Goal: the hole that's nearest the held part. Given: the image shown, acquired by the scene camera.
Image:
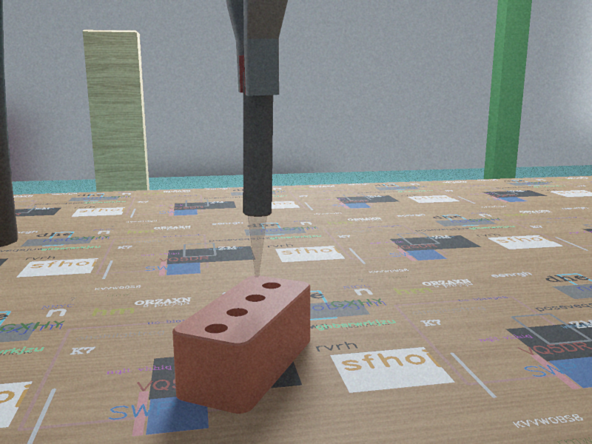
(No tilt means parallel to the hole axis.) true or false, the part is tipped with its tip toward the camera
true
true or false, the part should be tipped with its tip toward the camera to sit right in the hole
false
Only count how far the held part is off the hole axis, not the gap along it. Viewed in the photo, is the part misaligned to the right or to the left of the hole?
Right
